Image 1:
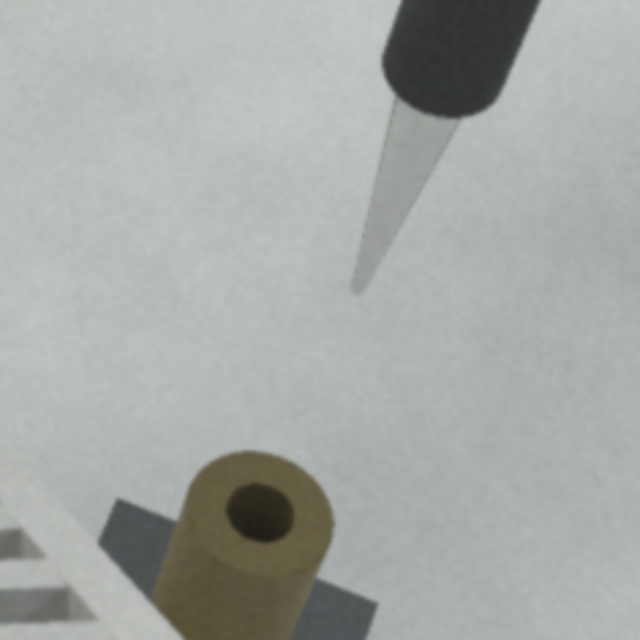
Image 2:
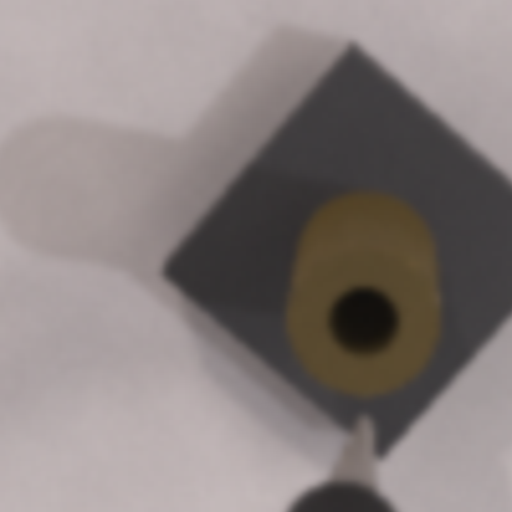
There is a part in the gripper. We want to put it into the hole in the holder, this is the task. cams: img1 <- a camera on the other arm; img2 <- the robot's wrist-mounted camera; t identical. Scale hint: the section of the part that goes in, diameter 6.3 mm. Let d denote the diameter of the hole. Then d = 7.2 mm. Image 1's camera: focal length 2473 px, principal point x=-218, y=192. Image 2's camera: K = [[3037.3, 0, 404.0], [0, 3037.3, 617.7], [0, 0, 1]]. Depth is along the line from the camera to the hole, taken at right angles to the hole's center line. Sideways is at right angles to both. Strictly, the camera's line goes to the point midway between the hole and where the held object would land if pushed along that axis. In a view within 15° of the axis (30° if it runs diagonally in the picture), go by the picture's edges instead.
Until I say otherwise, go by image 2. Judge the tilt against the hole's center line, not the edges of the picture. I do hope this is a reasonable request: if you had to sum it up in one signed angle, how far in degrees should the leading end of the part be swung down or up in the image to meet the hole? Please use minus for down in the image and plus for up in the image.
-3°
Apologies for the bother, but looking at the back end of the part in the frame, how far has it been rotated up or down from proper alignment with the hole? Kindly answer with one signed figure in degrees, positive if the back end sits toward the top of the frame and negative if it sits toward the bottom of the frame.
-3°
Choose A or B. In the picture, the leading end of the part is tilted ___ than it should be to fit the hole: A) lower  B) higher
B
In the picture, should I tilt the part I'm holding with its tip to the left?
Yes
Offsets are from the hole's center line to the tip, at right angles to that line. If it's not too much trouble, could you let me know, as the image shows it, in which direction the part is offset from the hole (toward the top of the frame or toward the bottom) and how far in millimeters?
Toward the bottom of the frame, 1 mm
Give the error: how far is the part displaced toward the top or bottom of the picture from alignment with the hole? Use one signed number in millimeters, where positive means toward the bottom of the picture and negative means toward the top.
+1 mm
